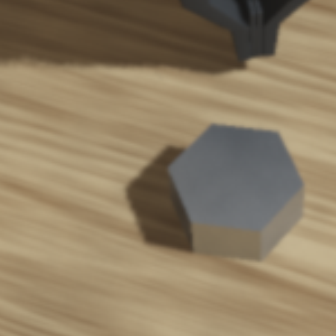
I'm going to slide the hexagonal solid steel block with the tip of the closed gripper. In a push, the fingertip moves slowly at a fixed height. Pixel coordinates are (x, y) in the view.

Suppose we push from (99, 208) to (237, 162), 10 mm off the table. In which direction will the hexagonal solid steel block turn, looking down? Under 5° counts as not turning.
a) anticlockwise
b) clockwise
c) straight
b
